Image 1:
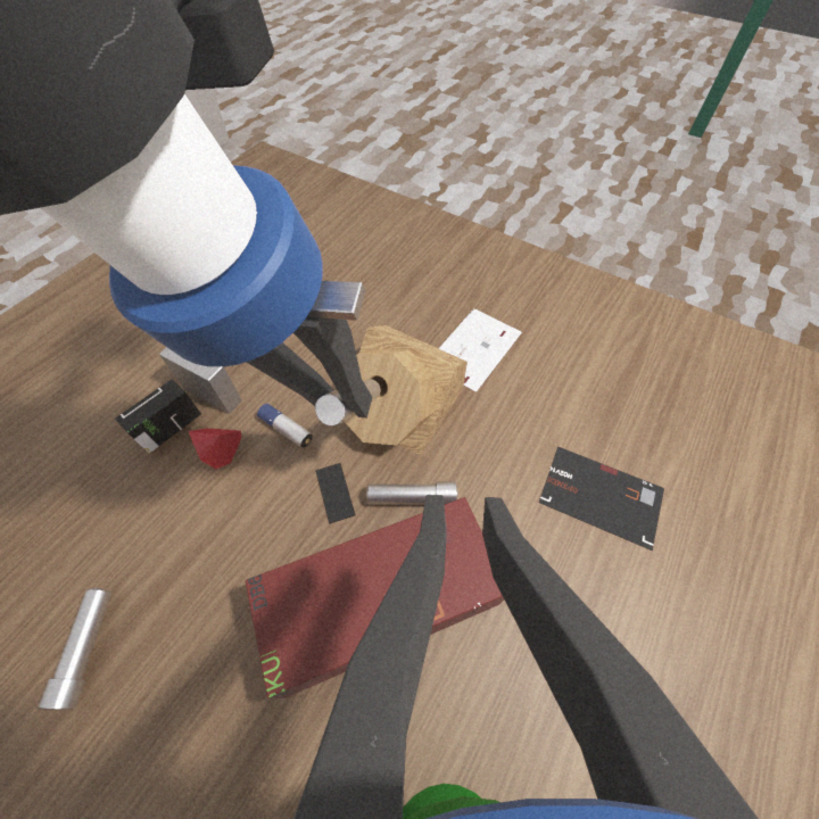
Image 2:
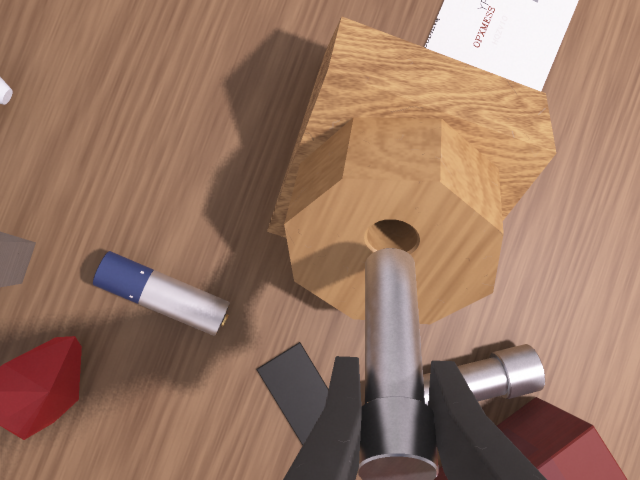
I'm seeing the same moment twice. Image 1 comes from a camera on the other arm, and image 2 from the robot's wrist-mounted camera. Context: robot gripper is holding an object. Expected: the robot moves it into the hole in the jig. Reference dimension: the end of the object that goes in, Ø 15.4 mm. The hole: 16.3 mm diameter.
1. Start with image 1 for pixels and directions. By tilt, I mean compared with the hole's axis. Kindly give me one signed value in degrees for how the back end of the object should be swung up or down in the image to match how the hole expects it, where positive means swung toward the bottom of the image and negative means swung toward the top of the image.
-2°
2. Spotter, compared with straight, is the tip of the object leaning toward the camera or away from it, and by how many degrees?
Away from the camera, 5°
